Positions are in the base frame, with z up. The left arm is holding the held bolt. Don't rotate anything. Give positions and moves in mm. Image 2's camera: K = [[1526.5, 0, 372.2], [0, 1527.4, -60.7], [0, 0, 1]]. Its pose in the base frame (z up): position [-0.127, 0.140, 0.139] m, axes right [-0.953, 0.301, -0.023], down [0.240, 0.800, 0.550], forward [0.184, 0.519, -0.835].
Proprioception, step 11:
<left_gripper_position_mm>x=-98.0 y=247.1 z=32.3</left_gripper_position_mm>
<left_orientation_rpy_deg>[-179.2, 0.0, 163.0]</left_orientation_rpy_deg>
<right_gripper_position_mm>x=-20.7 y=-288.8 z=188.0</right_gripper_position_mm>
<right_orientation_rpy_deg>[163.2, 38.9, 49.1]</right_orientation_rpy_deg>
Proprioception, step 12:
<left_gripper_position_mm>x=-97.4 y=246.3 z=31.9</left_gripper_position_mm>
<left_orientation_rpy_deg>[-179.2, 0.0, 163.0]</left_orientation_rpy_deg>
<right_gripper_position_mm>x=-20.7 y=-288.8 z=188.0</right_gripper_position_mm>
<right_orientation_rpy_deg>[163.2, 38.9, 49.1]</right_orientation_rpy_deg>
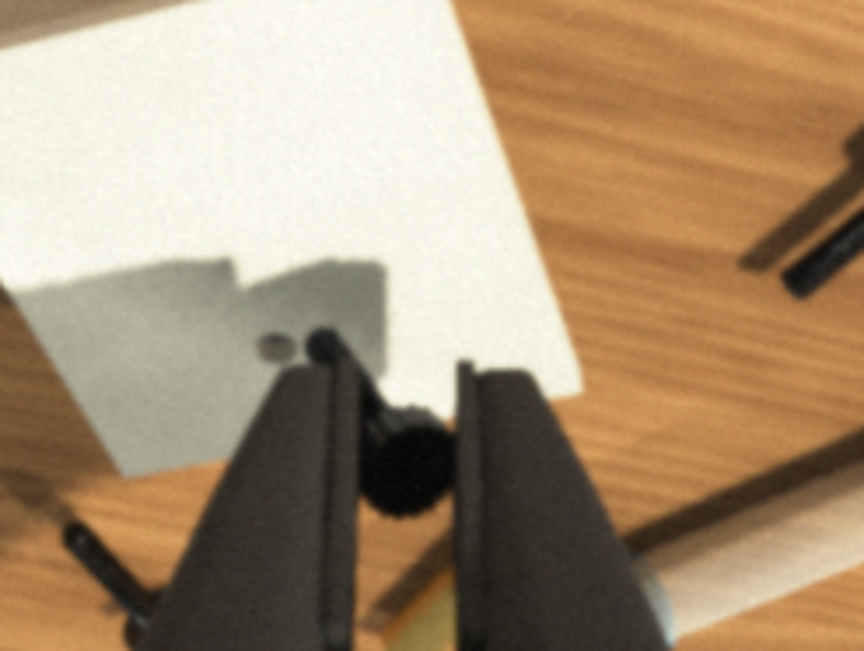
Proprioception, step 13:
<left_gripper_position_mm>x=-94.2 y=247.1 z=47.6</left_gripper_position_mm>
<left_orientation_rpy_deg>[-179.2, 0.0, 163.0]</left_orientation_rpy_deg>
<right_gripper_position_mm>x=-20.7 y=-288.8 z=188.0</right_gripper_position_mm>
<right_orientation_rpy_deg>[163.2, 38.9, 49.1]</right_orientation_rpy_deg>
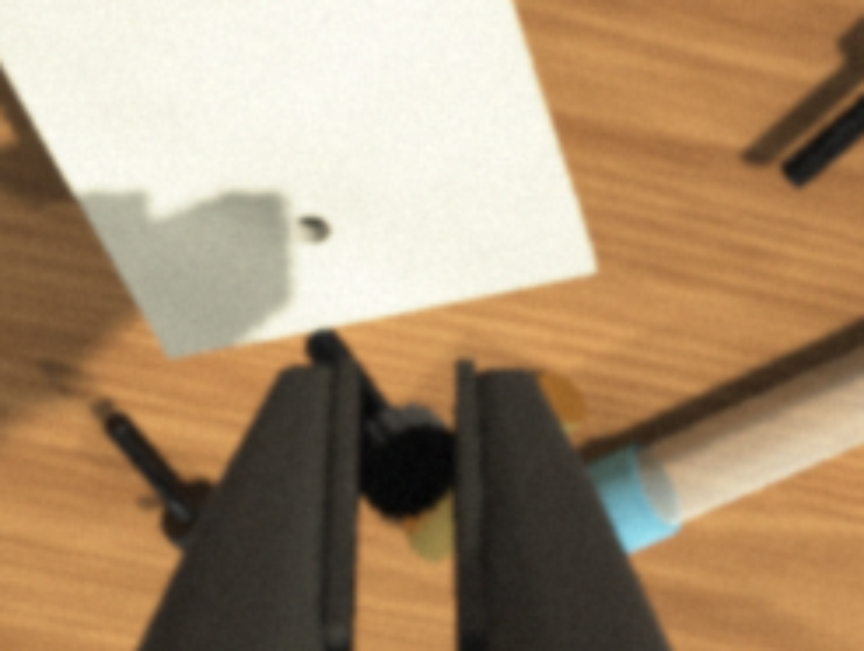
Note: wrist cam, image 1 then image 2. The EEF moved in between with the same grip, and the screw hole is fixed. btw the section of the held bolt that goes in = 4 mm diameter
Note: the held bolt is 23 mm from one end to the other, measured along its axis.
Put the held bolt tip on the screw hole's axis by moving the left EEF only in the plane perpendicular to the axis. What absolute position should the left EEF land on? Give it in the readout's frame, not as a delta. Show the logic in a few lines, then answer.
Now at x=-94.2 y=247.1 z=47.6
Move by x=3.2 y=3.0 z=0.0
x: -94.2 + 3.2 = -91.0
y: 247.1 + 3.0 = 250.1
z: 47.6 + 0.0 = 47.6
Answer: x=-91.0 y=250.1 z=47.6
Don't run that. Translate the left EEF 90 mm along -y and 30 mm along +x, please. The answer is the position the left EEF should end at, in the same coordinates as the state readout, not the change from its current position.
x=-64.2 y=157.1 z=47.6
